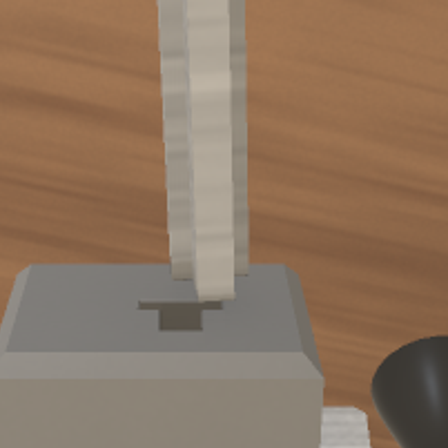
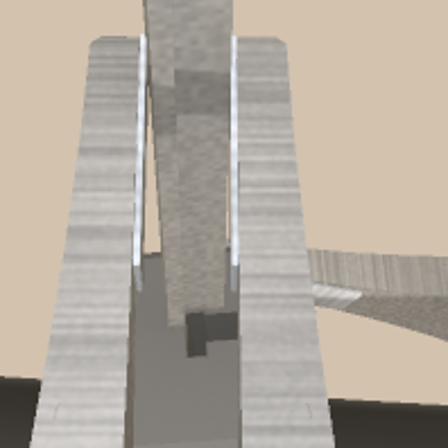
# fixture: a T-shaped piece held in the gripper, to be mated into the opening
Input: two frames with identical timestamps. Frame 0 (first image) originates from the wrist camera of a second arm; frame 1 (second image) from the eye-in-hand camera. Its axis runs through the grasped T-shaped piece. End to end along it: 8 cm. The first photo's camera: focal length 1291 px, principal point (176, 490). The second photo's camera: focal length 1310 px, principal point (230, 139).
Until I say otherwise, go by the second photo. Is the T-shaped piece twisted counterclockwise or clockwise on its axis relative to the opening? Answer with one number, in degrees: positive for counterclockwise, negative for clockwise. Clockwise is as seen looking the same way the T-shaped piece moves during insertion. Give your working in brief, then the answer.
Across its leading end, its midline runs from (166, 304) to (222, 298)
Matched to the opening, that would run from (166, 302) to (222, 300)
So it's rolled about 4° counterclockwise
Answer: 4

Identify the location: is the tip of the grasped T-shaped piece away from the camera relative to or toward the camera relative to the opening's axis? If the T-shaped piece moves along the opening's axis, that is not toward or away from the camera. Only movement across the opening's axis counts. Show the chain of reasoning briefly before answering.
The second photo: leading end at (194, 301), opening at (215, 326)
The first photo: leading end at (212, 286), opening at (181, 314)
Let g be the gap along the axis, d the offset away from the second photo's camera, and s the offset to the right in the second photo
s ≈ -2.3 mm
In the second photo it looks 3.8 mm out along the axis: 0.4 g + 0.92 d + 0.01 s = 3.8
In the first photo it looks 2.7 mm out along the axis: 0.93 g + 0.04 d - 0.36 s = 2.7
Solving: g = 1.9 mm, d = 3.3 mm
Answer: Away

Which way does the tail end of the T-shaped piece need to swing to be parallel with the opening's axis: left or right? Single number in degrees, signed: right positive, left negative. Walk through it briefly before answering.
Leading end at (194, 301)
50 mm back along its center line: (190, 121)
If it were straight, that would be at (156, 105)
The difference has a component of 30.5 px right
At about 9.58 px/mm, that's 30.5 / 9.58 = 3.2 mm
Its tail end leans asin(3.2 / 50) = 4° that way, so its leading end points left
Answer: -4

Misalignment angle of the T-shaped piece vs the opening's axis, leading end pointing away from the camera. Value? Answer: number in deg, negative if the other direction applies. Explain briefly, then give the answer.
If it were straight, the T-shaped piece would be seen about 25° from end-on
It's seen about 22° from end-on
Its tail end leans 25 - 22 = 3° toward the camera, so its leading end points away from the camera
Answer: 3
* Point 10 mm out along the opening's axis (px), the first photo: (181, 214)
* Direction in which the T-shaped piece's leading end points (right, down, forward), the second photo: [-0.02, 0.49, 0.87]
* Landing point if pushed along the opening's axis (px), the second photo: (195, 307)
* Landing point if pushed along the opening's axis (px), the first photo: (212, 304)

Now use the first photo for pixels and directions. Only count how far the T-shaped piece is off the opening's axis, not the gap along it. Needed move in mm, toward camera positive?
2.7 mm

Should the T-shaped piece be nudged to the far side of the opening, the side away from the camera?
No

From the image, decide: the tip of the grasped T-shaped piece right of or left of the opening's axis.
Right
